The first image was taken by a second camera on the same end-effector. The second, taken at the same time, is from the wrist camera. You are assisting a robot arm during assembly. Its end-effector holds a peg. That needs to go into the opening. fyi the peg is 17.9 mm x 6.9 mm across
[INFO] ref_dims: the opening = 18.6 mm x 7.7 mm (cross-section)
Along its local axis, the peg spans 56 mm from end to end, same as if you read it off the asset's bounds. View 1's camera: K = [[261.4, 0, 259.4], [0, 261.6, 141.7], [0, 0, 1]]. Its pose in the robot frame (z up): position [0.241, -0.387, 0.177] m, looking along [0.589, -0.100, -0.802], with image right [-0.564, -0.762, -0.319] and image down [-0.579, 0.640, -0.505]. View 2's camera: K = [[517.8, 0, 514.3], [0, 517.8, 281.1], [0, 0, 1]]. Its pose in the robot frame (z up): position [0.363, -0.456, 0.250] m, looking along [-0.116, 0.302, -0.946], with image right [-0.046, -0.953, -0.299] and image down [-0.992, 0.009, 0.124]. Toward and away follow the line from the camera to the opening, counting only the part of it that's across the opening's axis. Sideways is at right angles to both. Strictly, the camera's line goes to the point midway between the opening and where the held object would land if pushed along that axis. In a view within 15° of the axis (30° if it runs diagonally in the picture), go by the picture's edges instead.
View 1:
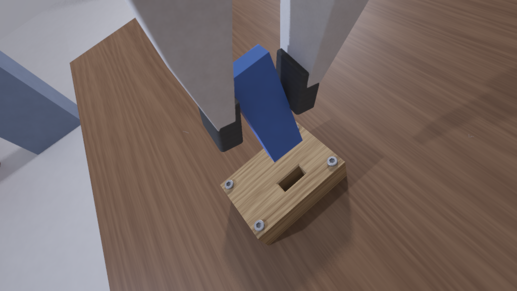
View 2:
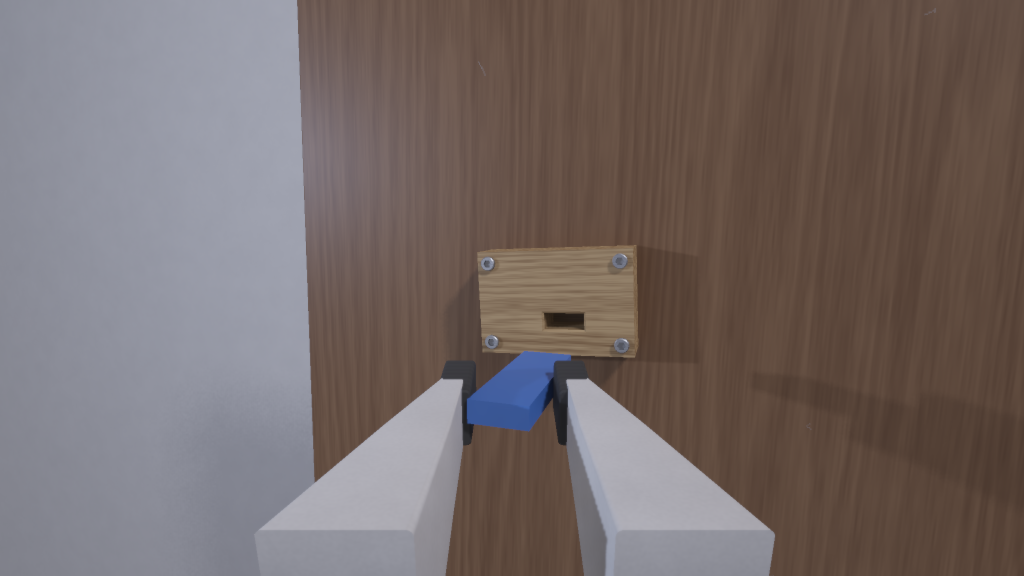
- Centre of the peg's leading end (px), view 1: (284, 147)
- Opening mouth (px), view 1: (291, 178)
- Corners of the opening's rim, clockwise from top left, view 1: (277, 183), (298, 165), (306, 172), (284, 191)
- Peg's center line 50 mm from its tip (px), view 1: (249, 76)
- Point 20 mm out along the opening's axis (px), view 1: (284, 164)
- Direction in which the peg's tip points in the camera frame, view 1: [0.33, 0.51, 0.79]
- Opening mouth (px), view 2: (563, 321)
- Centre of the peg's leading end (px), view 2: (547, 361)
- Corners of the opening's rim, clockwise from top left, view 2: (543, 313), (583, 313), (584, 330), (544, 329)
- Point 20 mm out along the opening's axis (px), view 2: (553, 331)
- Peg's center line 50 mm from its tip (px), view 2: (504, 407)
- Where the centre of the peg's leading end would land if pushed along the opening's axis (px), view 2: (570, 335)
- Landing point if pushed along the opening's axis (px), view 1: (301, 181)
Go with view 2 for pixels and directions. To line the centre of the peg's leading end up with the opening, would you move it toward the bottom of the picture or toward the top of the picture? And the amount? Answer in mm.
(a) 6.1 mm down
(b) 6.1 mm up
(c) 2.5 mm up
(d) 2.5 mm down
b
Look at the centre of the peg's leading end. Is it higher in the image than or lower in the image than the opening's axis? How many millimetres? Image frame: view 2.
Lower, 6.1 mm
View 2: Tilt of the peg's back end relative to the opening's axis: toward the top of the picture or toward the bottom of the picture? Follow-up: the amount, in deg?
Up, 1 deg
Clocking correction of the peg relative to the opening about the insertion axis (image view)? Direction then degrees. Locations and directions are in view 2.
CCW 3 deg
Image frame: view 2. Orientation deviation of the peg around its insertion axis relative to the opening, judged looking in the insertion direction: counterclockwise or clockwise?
clockwise
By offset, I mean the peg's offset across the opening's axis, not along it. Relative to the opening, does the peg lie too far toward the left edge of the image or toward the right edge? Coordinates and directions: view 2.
It lies too far toward the right edge.
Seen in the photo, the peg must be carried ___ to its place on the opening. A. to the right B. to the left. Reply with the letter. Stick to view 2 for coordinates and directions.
B
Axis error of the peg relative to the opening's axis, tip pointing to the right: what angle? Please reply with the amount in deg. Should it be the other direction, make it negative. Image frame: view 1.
0
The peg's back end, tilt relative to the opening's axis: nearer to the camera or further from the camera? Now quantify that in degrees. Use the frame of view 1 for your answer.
Further, 1 deg
